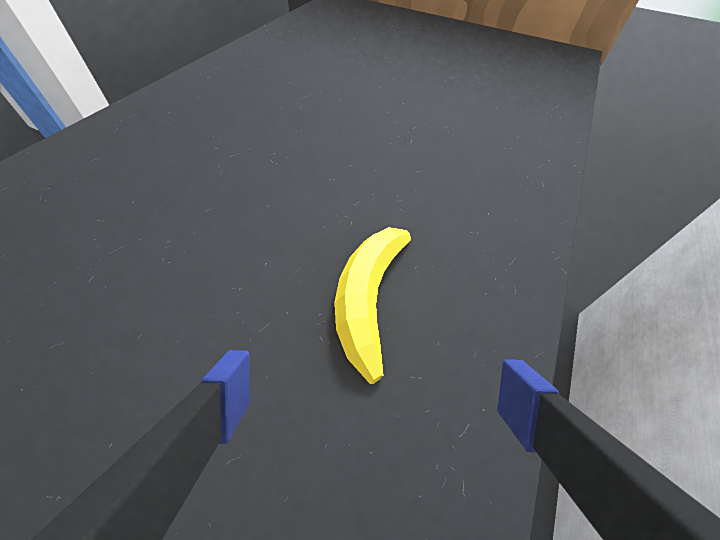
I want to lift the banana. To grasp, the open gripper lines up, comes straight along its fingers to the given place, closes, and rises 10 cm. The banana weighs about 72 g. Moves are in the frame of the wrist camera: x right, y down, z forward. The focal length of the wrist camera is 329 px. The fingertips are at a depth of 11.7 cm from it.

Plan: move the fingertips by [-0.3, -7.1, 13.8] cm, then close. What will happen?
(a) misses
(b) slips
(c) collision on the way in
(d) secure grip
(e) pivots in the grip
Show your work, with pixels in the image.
Open fingertips: [306, 227] and [420, 232]
Their height above the table: 4.6 cm
Way in: clear.
Between the pads: nothing. They close 1.7 cm to the side of it.
Answer: a
